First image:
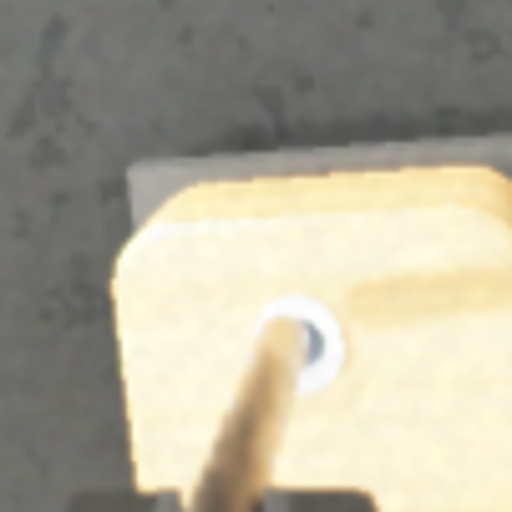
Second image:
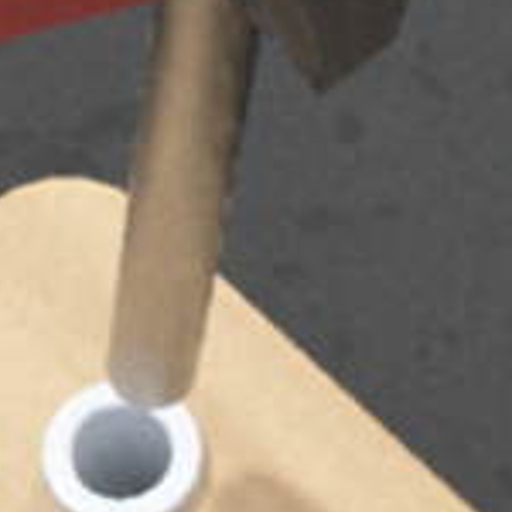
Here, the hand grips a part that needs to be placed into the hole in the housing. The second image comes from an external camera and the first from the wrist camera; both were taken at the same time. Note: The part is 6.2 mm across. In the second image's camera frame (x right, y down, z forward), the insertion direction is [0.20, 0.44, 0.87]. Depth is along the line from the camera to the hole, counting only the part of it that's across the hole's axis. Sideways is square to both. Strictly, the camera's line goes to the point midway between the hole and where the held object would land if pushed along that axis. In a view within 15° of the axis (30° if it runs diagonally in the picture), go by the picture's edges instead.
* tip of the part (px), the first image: [282, 341]
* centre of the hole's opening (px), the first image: [296, 346]
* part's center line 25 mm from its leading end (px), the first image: [263, 397]
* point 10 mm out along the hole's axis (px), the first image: [282, 376]
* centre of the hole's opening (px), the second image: [121, 451]
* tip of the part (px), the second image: [151, 369]
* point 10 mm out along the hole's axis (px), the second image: [107, 391]
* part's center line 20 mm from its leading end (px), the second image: [172, 236]
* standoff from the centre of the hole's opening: 8.7 mm
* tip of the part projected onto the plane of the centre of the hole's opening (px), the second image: [161, 422]
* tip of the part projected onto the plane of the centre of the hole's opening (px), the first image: [295, 317]
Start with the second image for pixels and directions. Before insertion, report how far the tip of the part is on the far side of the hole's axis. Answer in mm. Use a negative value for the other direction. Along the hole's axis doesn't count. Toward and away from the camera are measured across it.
1.6
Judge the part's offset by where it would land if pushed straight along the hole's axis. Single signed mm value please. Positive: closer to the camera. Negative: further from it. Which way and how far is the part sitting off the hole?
-1.6
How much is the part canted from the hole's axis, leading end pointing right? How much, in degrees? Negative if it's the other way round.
-8
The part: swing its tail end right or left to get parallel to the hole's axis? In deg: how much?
8 deg left
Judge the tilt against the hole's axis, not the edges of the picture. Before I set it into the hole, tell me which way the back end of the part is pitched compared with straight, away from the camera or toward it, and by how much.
Toward the camera by 3°
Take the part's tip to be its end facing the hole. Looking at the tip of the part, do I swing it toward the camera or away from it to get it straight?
Toward
